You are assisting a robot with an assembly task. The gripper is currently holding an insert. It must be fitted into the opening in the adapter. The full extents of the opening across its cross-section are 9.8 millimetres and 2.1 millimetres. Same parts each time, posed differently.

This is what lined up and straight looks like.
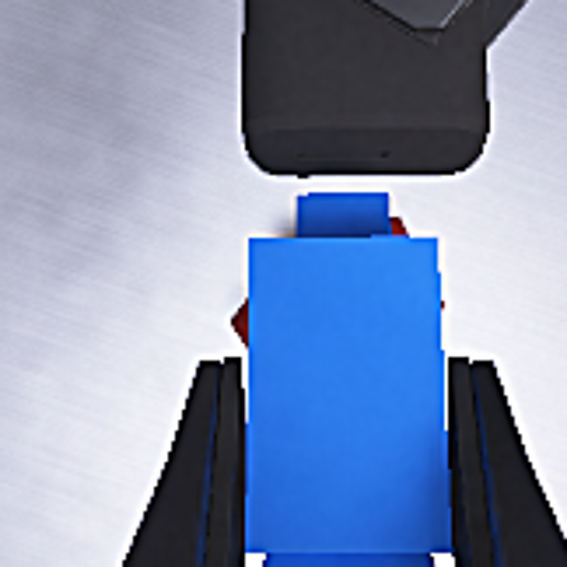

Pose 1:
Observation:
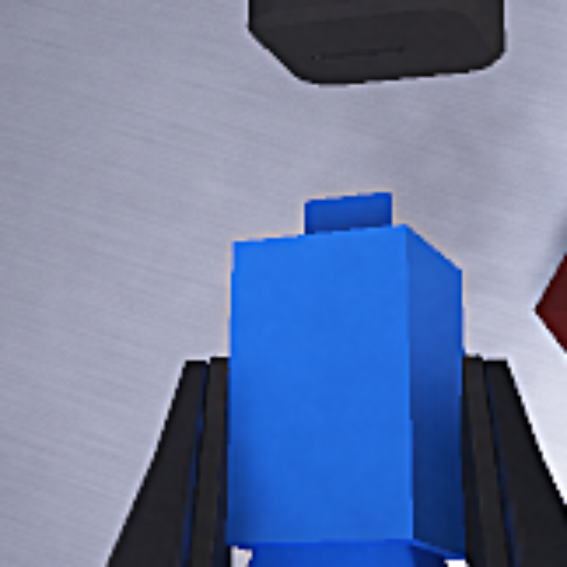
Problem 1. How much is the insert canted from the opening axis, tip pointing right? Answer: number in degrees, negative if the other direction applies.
0

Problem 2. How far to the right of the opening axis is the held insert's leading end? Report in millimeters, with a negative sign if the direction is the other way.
-1

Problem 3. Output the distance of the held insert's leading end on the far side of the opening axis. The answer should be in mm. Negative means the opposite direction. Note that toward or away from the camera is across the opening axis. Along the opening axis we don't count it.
1

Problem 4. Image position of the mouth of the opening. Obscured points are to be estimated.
(360, 54)

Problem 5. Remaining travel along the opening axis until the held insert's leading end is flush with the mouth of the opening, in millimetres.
15 mm

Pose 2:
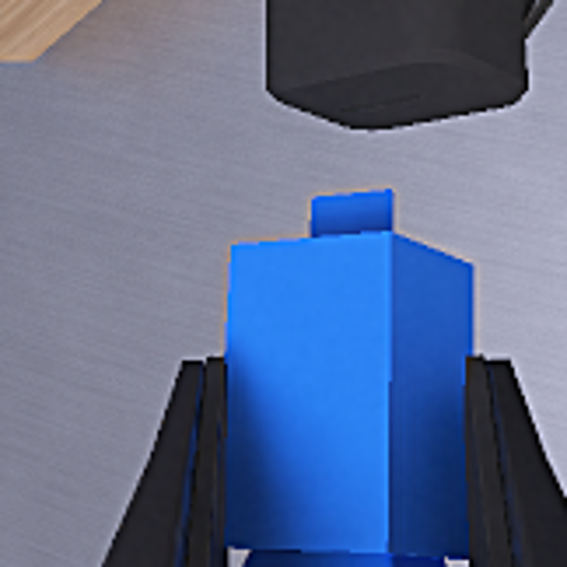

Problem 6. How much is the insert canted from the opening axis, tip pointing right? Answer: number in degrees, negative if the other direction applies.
2

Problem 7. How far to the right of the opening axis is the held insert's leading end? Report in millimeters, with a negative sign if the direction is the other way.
-3

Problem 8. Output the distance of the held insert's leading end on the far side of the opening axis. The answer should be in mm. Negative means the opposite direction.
-8

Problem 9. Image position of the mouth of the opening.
(384, 104)

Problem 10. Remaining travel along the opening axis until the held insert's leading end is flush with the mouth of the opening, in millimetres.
11 mm

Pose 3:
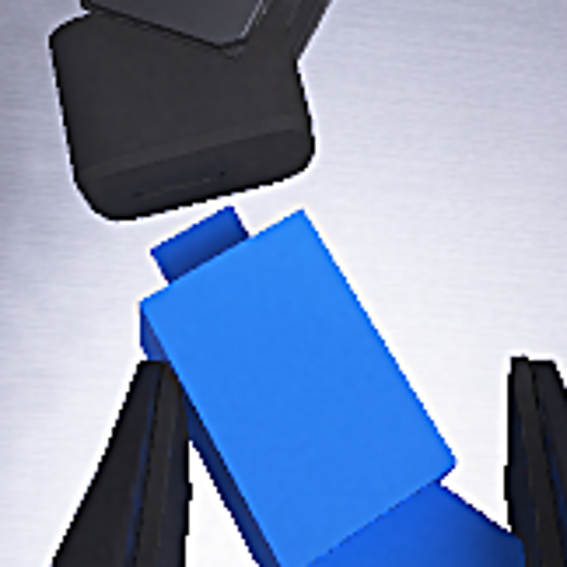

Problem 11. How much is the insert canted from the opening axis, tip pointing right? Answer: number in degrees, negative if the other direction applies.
-17

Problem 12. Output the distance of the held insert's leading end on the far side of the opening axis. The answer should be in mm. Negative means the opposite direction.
-2

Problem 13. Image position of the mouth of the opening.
(180, 185)

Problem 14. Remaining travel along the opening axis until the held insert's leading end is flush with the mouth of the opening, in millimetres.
5 mm

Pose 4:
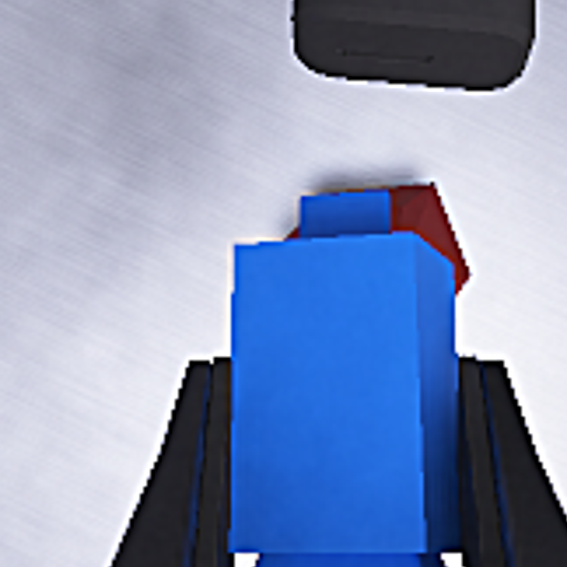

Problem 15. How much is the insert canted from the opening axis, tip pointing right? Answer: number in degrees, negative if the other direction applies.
-6

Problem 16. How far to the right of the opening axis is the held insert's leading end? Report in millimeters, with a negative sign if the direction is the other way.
-3

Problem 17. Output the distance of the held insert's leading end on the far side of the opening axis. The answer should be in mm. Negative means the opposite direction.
1

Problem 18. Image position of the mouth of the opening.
(386, 57)

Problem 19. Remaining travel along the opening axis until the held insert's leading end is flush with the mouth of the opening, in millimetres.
14 mm

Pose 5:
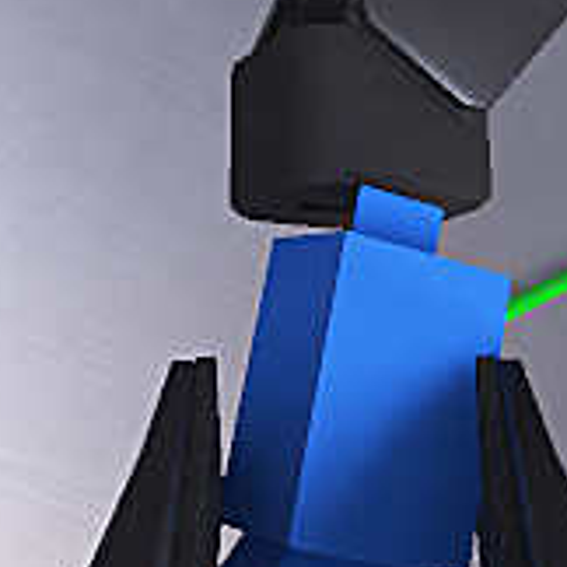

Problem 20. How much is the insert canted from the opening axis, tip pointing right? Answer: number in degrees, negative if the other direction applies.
12

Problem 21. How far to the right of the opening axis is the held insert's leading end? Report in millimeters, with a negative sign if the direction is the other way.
6

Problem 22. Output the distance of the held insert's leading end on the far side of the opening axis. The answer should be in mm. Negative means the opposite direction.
-11

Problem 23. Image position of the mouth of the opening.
(336, 209)

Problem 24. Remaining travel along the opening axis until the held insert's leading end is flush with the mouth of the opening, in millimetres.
1 mm

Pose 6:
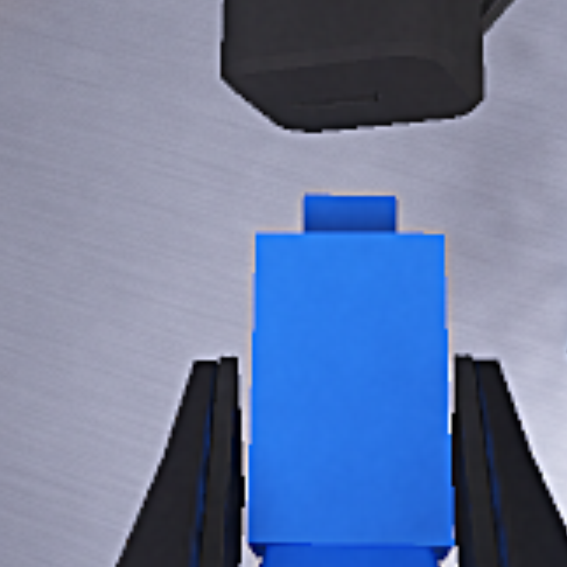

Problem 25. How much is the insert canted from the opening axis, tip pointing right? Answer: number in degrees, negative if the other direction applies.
0

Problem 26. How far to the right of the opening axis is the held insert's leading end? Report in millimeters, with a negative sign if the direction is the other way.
1

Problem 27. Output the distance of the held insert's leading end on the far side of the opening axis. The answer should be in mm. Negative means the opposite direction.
1

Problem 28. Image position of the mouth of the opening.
(335, 101)

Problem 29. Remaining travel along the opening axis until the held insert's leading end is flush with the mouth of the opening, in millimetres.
10 mm

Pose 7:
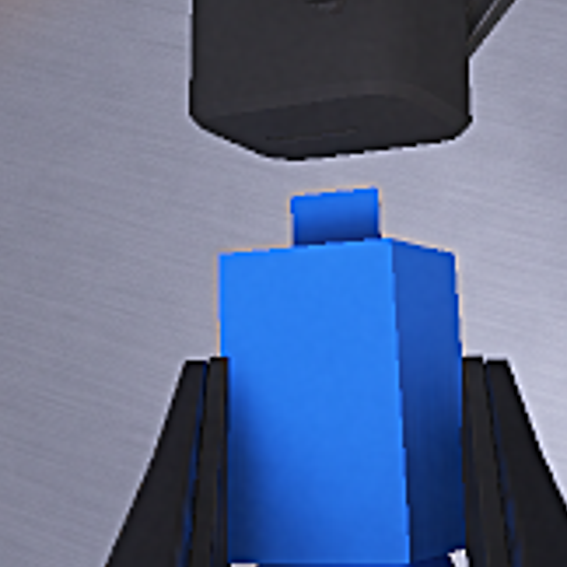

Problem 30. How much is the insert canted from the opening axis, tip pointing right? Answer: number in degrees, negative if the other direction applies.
-2

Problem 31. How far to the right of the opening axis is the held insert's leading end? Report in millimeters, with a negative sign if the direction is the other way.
2

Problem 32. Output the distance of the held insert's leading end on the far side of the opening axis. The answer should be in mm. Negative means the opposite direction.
2

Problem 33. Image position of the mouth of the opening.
(315, 135)

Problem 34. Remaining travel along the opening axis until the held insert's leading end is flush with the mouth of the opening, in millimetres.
5 mm
